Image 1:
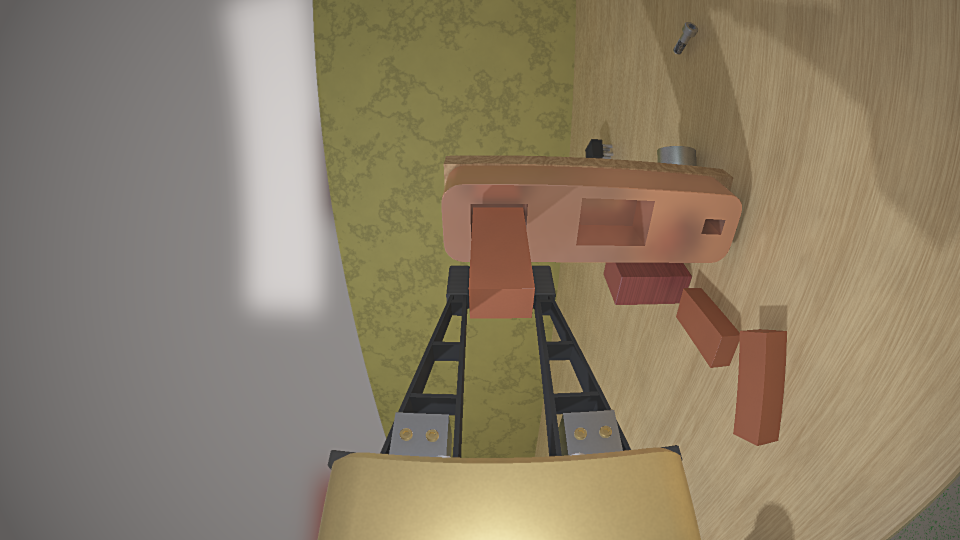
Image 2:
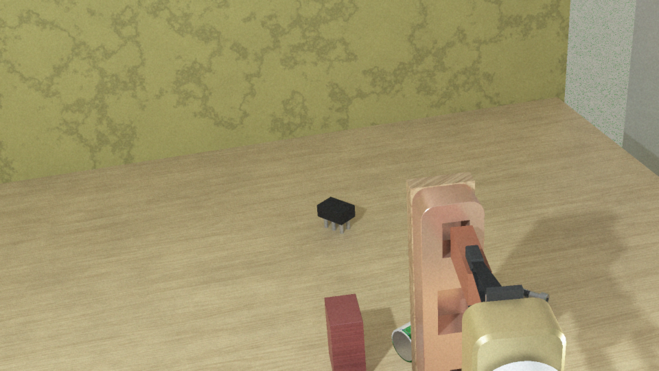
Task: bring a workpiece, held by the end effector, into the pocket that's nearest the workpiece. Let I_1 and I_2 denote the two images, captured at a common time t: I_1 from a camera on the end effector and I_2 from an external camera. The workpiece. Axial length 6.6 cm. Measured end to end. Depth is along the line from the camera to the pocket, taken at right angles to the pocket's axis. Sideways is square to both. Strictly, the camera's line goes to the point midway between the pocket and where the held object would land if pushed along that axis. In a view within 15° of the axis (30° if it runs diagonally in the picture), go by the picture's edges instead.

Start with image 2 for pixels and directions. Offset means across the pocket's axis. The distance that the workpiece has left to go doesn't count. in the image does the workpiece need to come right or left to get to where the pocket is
left
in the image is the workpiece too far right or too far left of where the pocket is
too far right
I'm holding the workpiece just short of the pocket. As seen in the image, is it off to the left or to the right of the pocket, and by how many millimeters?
To the right, 3 mm
